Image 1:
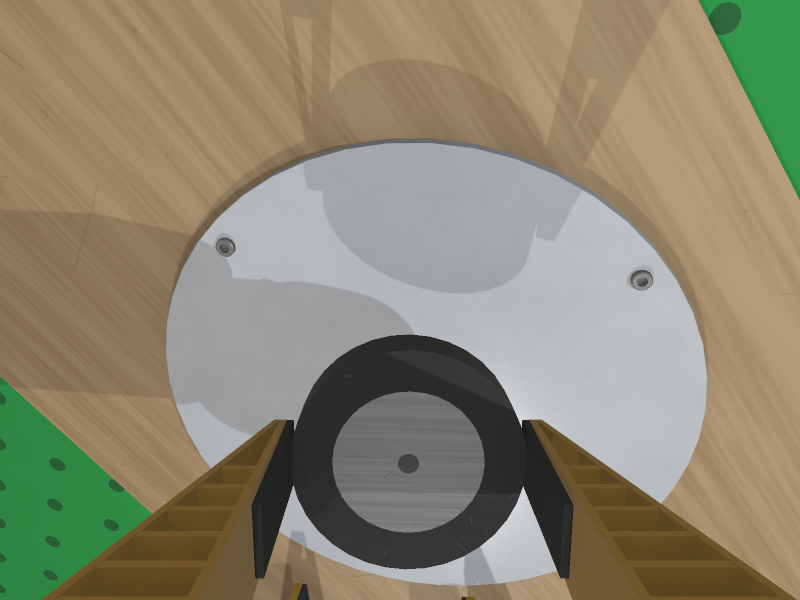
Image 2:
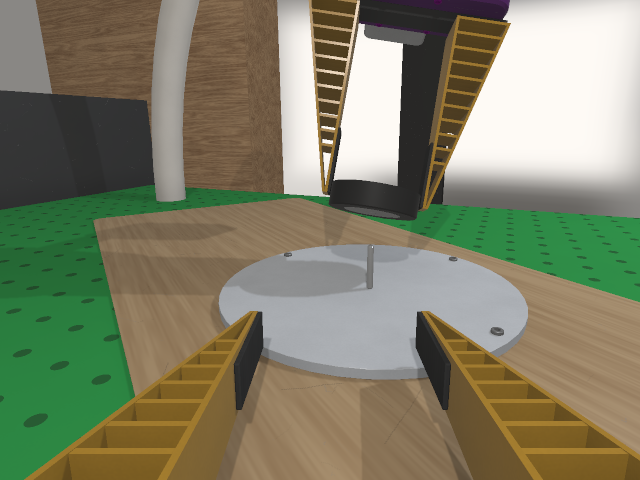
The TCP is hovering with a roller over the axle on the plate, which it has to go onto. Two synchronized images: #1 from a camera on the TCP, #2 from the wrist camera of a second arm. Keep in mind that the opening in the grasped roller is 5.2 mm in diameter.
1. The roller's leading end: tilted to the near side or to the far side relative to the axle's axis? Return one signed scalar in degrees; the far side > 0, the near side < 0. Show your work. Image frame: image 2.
If it were straight, the roller would be seen about 78° from end-on
It's seen about 96° from end-on
Its tail end leans 96 - 78 = 18° to the far side, so its leading end points to the near side
So: -18

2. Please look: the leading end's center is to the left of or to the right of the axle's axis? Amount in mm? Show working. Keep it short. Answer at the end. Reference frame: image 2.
Leading end at (371, 212), axle at (370, 245)
Gap along the axis ≈ 14.1 mm
Pushed straight on, it lands at (371, 233)
Its miss has a component of 0.4 px right
Scale that way ≈ 1.59 px/mm
Offset = 0.4 / 1.59 = 0.3 mm
So: Right, 0.3 mm

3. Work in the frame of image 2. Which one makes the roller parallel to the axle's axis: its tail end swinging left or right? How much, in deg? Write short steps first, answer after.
Leading end at (371, 212)
10 mm back along its center line: (374, 197)
If it were straight, that would be at (372, 197)
The difference has a component of 2.3 px right
At about 1.54 px/mm, that's 2.3 / 1.54 = 1.5 mm
Its tail end leans asin(1.5 / 10) = 9° that way, so its leading end points left
So: Left, 9°

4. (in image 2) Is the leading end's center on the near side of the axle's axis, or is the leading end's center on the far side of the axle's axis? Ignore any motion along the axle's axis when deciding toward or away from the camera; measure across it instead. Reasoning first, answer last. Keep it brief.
Image 2: leading end at (371, 212), axle at (370, 245)
Image 1: leading end at (407, 438), axle at (410, 476)
Let g be the gap along the axis, d the offset away from image 2's camera, and s the offset to the right in image 2
s ≈ 0.2 mm
In image 2 it looks 21.4 mm out along the axis: 0.96 g + 0.28 d = 21.4
In image 1 it looks -9.6 mm out along the axis: 0.71 g - 0.7 d - 0.08 s = -9.6
Solving: g = 14.1 mm, d = 28.0 mm
So: Far side
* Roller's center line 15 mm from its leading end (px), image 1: (408, 463)
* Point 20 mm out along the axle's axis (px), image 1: (401, 527)
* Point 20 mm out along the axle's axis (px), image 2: (371, 212)
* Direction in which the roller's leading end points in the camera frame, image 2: [-0.17, 0.98, -0.02]
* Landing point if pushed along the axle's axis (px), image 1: (414, 405)

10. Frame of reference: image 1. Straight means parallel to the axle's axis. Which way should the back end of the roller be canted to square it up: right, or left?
It should be canted left.
